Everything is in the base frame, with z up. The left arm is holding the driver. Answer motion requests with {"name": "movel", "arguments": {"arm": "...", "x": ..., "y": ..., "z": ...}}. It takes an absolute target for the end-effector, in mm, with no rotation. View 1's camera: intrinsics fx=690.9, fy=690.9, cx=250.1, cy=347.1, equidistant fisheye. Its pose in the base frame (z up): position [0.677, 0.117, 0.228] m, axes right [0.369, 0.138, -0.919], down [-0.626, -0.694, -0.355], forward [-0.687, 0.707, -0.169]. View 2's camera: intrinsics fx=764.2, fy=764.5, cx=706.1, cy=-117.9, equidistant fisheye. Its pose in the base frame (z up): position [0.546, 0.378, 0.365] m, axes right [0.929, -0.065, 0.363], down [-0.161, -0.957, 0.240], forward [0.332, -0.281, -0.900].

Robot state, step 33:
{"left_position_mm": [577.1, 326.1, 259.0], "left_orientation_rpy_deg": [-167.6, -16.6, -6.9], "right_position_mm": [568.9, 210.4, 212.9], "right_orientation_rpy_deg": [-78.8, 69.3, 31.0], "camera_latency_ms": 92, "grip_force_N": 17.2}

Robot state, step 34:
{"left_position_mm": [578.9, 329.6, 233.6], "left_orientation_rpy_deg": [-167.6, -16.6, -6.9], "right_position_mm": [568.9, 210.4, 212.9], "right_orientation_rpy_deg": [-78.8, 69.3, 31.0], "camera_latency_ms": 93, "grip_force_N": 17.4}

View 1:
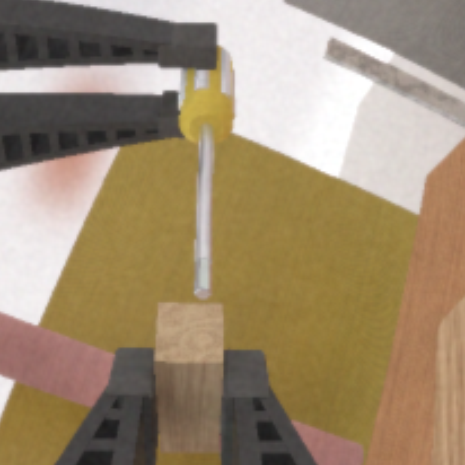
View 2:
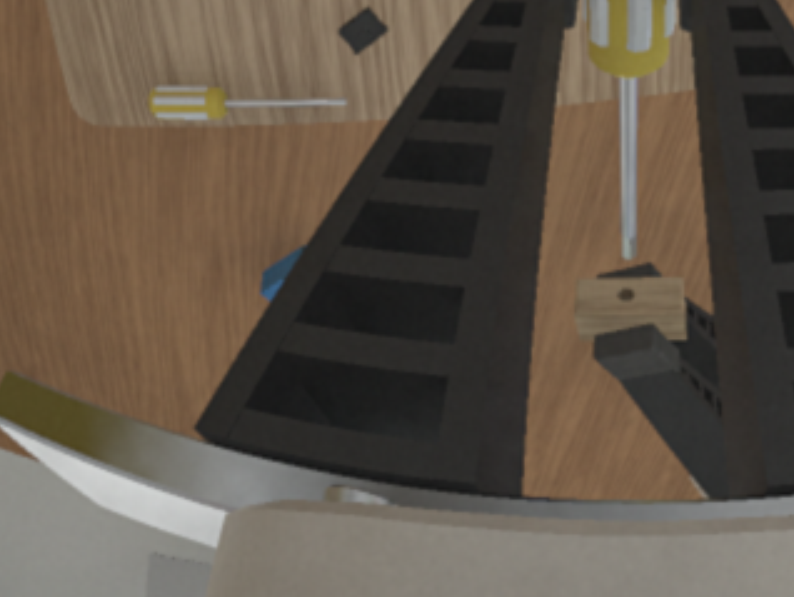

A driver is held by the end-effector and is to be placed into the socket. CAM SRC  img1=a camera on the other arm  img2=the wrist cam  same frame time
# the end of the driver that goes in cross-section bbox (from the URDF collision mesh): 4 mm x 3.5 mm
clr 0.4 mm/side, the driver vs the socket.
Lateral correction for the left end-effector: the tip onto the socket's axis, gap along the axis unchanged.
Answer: {"name": "movel", "arguments": {"arm": "left", "x": 576.3, "y": 329.2, "z": 235.5}}
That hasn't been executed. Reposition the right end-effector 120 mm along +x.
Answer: {"name": "movel", "arguments": {"arm": "right", "x": 688.9, "y": 210.4, "z": 212.9}}
